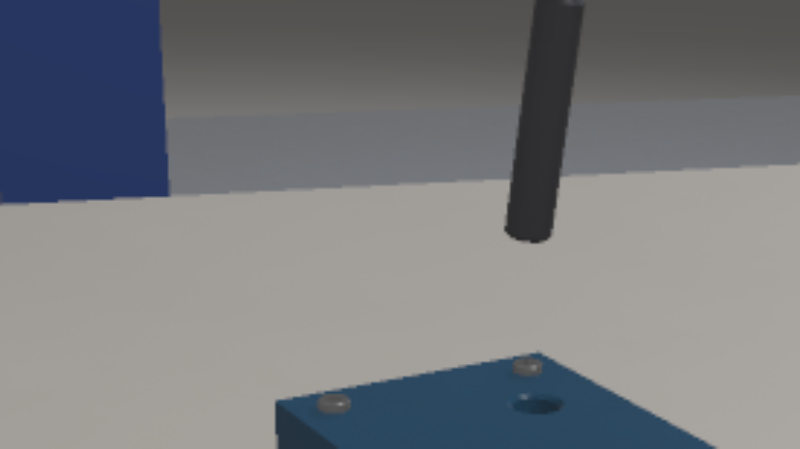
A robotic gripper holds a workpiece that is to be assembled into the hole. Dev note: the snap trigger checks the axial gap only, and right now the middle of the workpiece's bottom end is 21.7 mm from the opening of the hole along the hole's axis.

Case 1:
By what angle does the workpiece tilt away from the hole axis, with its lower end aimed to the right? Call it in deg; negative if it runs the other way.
-5

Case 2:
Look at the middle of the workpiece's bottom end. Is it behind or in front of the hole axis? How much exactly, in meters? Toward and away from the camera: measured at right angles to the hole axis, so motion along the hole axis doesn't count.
0.0002 m in front

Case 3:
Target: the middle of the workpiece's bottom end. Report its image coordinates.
(527, 237)

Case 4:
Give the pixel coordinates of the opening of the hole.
(535, 403)

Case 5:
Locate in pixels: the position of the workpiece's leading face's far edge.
(527, 232)

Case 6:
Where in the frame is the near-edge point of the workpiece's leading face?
(527, 242)

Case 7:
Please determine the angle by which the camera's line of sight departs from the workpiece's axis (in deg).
75

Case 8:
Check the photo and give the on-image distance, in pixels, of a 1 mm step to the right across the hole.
7.8

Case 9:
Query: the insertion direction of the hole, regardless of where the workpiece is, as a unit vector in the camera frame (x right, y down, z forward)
[-0.03, 0.90, 0.43]

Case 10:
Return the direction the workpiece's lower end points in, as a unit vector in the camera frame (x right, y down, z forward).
[-0.13, 0.90, 0.42]

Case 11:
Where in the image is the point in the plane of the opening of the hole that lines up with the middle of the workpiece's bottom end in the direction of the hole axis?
(521, 403)

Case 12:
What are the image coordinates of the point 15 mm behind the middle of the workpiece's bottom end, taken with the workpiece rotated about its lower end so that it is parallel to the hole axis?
(532, 112)
